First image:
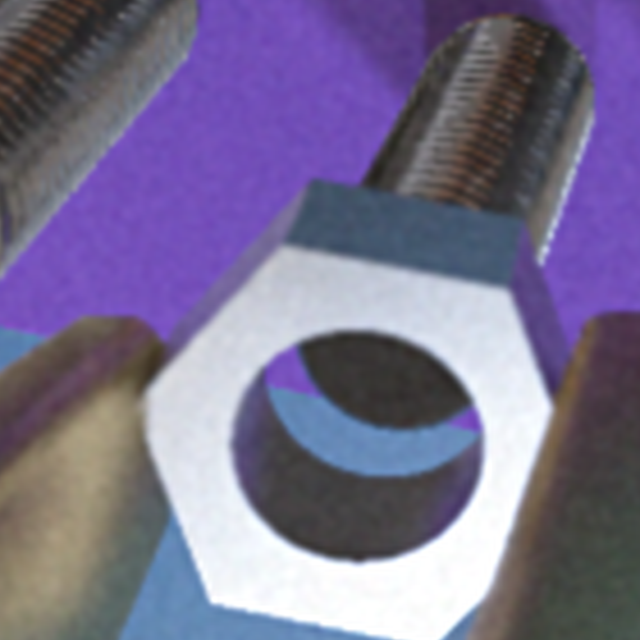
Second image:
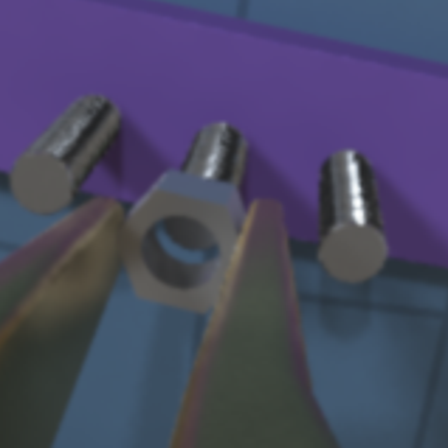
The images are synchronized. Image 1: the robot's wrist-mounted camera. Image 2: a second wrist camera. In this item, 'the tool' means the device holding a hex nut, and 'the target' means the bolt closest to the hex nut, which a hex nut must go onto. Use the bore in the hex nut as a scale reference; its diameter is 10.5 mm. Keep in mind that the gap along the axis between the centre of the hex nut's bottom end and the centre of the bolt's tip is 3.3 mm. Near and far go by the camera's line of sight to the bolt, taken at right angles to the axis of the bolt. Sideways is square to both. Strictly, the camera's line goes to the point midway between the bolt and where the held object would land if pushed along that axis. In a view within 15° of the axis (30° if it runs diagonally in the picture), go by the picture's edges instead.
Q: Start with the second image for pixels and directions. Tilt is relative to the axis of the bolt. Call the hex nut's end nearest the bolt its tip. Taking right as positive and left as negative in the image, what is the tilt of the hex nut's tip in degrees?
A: 3.1°
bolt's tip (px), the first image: (398, 335)
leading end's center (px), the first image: (384, 365)
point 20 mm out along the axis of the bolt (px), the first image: (304, 538)
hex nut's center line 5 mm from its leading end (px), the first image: (369, 412)
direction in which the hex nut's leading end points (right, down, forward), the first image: [-0.04, -0.22, 0.98]
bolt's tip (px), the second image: (195, 220)
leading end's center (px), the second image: (192, 229)
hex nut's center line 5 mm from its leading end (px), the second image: (185, 242)
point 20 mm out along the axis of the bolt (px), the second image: (175, 279)
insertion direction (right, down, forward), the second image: [-0.03, -0.18, 0.98]
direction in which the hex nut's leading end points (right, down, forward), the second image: [0.03, -0.18, 0.98]
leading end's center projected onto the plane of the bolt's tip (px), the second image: (195, 220)
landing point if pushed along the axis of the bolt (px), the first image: (398, 336)
